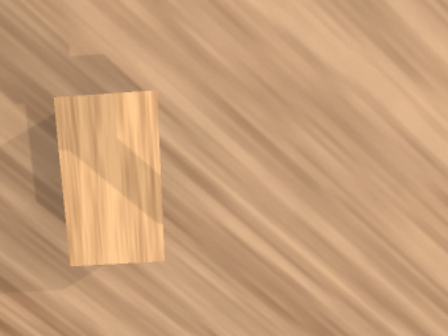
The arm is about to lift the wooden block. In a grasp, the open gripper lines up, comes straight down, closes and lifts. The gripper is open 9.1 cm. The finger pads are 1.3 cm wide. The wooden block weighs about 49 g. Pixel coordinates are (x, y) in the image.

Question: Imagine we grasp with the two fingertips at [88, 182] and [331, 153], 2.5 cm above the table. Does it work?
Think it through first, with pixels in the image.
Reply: Way in: a finger hits the wooden block at [64, 205].
Answer: No
